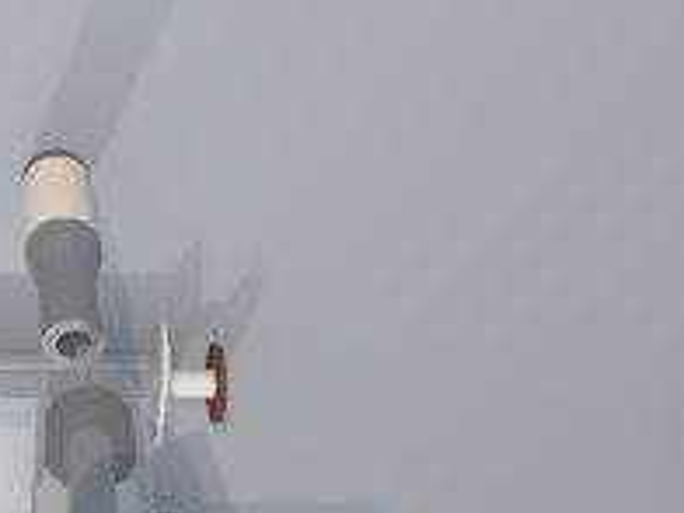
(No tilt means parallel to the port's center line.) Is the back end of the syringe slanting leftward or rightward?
It slants leftward.
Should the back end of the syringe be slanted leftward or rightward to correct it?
It should be slanted rightward.
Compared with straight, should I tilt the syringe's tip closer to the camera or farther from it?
Closer to the camera.
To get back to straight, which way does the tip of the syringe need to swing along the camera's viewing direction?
Toward the camera
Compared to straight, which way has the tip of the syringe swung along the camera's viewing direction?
Away from the camera
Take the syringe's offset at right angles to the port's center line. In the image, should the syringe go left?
Yes
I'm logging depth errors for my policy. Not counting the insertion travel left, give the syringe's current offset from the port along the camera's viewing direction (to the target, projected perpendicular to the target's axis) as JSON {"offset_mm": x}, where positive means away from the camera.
{"offset_mm": 1.7}
